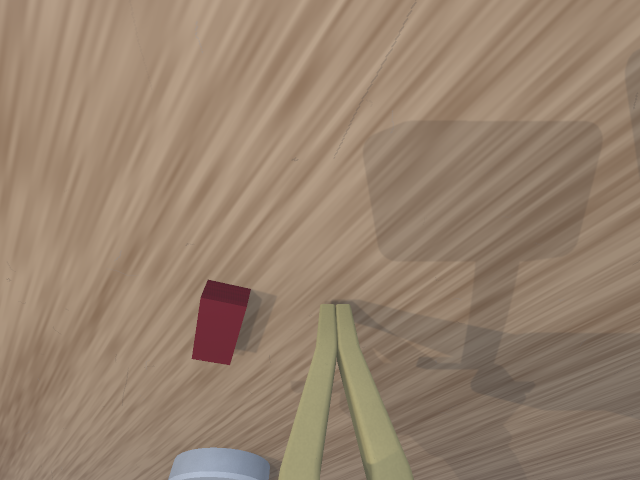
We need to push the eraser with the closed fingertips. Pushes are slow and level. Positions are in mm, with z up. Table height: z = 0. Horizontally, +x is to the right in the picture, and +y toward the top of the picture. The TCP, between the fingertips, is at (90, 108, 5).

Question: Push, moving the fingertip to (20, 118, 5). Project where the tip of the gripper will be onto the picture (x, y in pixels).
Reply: (184, 299)

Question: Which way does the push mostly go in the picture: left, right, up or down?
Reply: left

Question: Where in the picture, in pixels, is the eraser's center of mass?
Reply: (219, 325)

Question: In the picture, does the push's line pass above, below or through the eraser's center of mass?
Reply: Above it

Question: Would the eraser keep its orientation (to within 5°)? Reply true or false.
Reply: false

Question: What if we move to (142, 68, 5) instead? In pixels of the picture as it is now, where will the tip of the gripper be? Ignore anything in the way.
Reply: (423, 357)
